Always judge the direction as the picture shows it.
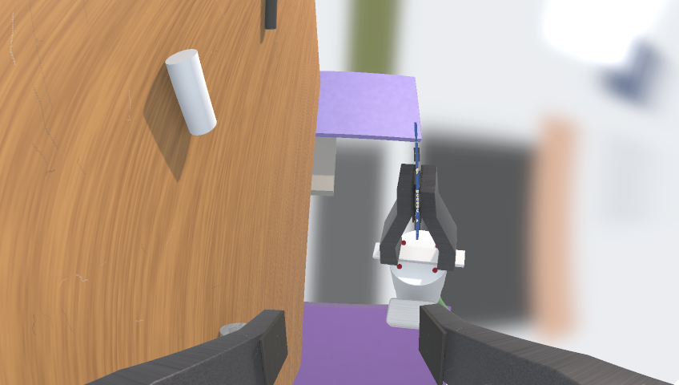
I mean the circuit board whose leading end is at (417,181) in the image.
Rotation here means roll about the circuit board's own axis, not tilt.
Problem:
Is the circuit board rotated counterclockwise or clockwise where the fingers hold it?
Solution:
Counterclockwise
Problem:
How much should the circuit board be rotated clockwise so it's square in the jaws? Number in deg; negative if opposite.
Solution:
4
